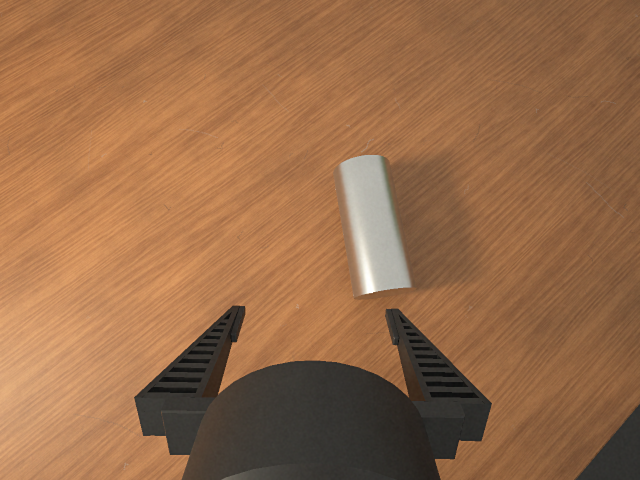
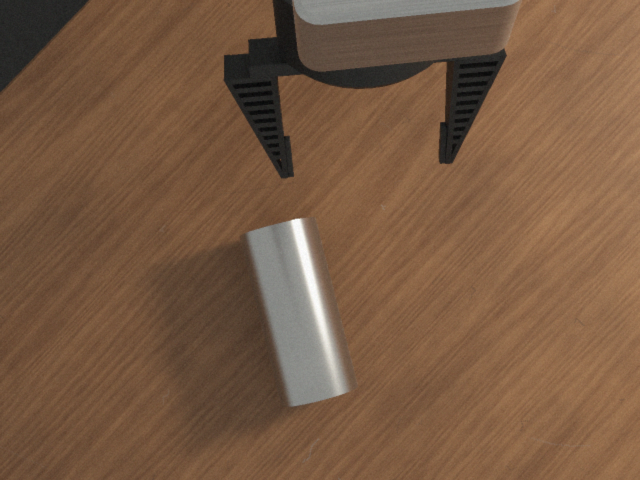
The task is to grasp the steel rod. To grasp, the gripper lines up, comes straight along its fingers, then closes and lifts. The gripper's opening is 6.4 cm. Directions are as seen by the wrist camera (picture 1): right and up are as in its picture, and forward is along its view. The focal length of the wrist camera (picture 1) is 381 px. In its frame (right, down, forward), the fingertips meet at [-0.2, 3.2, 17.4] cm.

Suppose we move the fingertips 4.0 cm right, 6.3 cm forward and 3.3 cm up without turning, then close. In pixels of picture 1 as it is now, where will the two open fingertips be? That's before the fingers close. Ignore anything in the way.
[329, 238] and [432, 240]

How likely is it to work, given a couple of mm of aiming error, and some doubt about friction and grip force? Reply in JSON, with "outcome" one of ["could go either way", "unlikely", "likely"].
{"outcome": "unlikely"}

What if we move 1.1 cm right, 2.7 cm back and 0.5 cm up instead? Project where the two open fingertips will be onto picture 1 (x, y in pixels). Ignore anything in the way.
[260, 308] and [425, 311]

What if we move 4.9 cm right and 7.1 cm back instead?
[374, 357] and [609, 361]

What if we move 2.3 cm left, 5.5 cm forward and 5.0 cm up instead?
[225, 209] and [331, 211]

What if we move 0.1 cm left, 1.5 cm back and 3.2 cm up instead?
[237, 240] and [390, 243]

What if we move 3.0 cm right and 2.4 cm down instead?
[310, 361] and [449, 363]

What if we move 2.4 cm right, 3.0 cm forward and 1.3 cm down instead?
[301, 323] and [420, 325]

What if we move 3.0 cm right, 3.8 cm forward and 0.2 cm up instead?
[313, 293] and [427, 295]

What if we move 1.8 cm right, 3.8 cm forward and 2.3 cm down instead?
[291, 339] and [405, 341]
